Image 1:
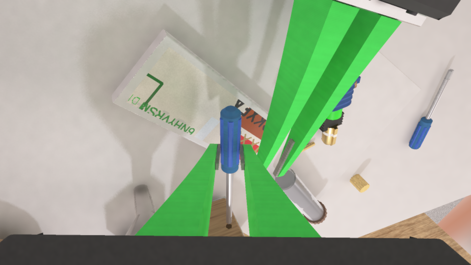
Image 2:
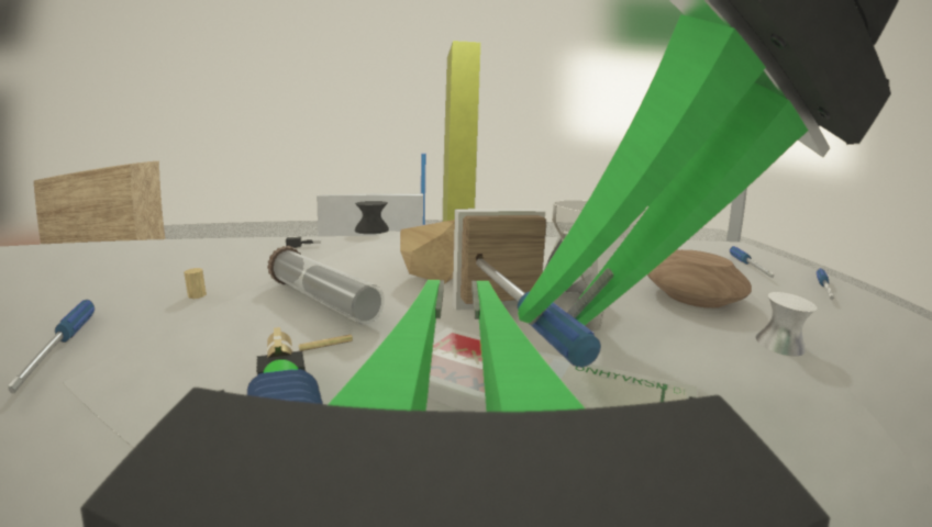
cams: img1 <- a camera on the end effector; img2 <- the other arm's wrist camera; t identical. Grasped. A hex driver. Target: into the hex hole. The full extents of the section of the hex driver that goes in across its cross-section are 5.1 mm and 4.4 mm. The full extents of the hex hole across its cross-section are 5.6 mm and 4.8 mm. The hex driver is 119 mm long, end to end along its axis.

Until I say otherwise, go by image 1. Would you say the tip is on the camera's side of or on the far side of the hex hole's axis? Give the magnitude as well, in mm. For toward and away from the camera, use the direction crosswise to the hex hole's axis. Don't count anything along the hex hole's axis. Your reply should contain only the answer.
Far side, 2.2 mm

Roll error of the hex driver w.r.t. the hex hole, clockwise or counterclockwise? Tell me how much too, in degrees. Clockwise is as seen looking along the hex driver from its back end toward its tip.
Unclear from this view: somewhere between 29° clockwise and 5° counterclockwise. A closer look or another angle would help.

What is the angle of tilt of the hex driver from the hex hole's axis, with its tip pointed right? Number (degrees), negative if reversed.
0
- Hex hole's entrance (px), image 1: (228, 226)
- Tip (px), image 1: (228, 221)
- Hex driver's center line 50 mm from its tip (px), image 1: (229, 184)
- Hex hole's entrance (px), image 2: (479, 257)
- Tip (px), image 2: (479, 262)
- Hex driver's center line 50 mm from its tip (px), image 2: (512, 289)
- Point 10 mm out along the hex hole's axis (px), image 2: (485, 261)
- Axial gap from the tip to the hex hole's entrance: 3.3 mm
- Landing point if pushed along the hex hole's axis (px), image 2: (478, 260)
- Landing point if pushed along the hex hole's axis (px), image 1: (228, 223)

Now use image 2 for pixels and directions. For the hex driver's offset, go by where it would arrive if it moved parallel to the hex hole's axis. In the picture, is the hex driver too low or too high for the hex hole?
It's too low in the picture.

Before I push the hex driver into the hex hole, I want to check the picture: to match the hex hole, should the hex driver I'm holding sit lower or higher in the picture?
higher
